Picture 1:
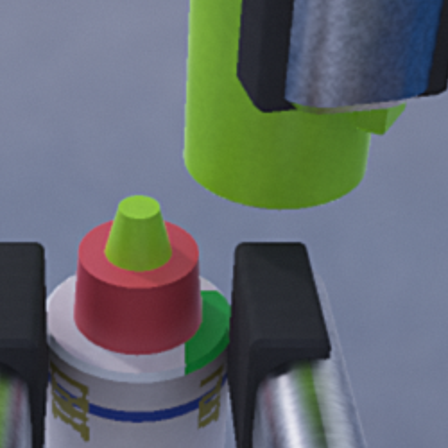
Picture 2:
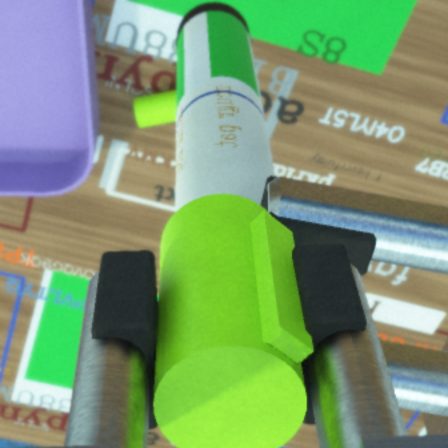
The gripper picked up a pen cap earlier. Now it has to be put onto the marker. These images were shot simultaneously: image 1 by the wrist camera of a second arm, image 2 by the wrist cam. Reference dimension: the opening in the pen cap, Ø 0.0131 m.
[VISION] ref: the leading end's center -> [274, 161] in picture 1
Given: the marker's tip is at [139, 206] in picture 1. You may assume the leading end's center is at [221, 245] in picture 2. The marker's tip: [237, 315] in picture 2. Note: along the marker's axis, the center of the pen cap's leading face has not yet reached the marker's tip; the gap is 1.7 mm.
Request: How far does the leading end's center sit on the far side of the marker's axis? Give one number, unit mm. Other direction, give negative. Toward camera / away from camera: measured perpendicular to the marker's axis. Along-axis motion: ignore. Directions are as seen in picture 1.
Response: 6

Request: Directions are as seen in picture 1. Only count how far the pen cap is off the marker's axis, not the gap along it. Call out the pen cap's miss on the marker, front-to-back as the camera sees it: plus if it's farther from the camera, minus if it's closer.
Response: +6 mm
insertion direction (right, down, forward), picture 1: [0.00, 0.77, 0.63]
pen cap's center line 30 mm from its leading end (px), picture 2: [229, 387]
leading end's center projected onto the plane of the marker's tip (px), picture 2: [220, 239]
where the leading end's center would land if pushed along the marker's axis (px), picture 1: [272, 177]

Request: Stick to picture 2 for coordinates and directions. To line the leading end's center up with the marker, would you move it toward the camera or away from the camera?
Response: away

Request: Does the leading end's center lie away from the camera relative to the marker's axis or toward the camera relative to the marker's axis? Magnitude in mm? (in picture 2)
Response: toward, 13 mm

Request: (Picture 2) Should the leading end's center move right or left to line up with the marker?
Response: right

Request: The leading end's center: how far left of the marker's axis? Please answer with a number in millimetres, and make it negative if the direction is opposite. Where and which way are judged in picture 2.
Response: 1
